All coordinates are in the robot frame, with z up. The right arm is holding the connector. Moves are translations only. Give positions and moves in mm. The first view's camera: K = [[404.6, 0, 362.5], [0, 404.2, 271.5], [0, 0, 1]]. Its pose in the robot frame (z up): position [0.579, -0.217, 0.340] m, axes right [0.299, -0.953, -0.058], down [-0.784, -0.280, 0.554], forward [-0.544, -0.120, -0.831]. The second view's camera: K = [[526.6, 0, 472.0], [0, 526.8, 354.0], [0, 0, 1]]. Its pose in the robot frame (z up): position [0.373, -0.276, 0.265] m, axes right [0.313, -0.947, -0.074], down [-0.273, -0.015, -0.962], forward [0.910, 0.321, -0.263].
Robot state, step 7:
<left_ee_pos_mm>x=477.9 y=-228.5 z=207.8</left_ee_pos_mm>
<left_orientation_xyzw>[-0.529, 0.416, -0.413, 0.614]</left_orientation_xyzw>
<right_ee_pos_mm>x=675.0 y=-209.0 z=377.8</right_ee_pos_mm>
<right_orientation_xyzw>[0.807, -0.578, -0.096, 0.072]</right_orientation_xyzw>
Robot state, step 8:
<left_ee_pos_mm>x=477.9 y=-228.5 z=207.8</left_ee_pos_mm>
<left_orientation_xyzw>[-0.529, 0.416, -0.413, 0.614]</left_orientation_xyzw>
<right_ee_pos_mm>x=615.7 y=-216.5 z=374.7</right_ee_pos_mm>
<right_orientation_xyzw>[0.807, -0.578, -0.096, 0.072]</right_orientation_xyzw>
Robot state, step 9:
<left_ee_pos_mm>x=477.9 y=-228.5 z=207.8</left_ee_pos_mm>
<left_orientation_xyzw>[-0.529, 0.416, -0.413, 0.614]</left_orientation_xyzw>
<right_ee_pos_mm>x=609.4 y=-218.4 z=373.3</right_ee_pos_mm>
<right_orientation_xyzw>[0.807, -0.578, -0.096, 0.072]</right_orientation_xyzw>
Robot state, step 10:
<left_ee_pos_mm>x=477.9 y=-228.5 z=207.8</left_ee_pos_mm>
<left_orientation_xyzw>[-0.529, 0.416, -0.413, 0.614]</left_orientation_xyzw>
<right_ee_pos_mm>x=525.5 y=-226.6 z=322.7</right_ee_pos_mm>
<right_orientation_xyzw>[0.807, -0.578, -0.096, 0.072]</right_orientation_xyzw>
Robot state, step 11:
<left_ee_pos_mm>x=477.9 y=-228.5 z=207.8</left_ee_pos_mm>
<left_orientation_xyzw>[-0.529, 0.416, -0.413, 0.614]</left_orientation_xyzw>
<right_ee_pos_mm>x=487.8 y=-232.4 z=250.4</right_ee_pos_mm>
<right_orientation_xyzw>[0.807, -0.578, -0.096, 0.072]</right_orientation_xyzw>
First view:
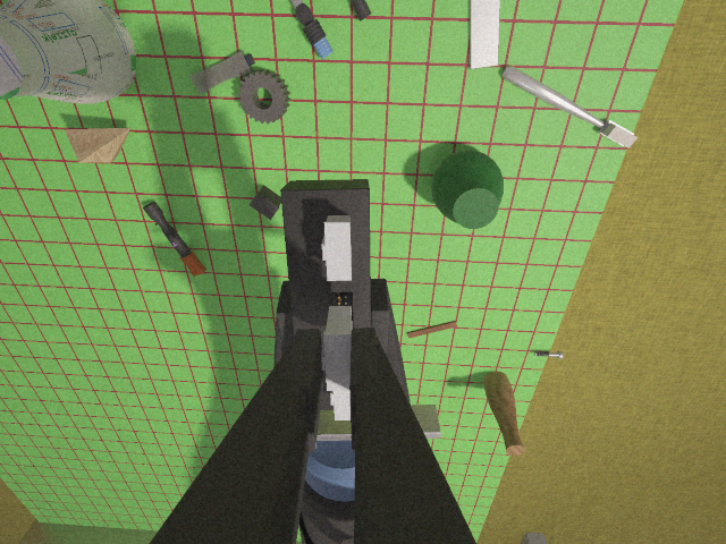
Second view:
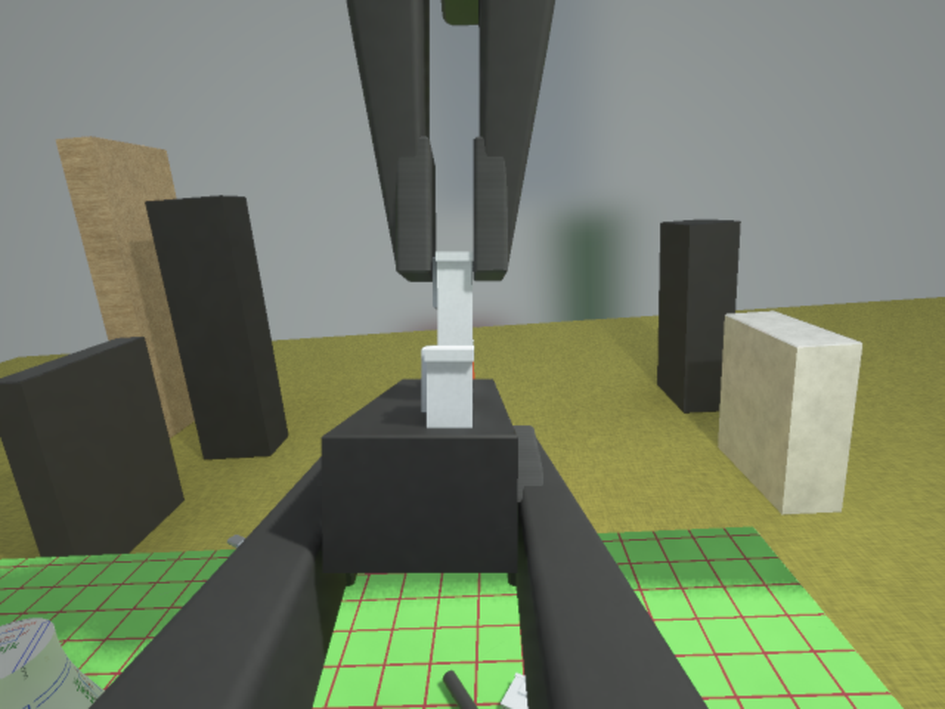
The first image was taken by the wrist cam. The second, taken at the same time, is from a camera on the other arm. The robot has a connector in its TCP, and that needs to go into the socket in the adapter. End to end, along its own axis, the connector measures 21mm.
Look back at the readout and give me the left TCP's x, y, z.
x=477.9 y=-228.5 z=207.8

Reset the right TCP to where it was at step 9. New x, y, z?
x=609.4 y=-218.4 z=373.3
